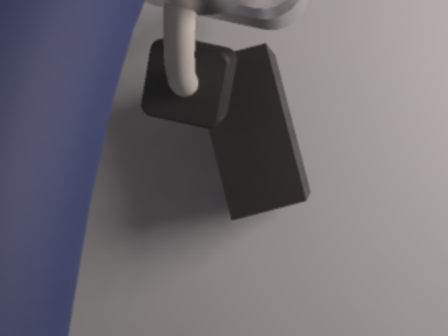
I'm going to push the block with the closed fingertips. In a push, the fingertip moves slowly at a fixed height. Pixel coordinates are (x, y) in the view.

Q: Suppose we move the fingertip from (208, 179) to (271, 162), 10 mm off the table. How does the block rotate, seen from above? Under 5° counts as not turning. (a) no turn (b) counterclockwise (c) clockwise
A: b

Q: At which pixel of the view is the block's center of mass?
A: (255, 131)
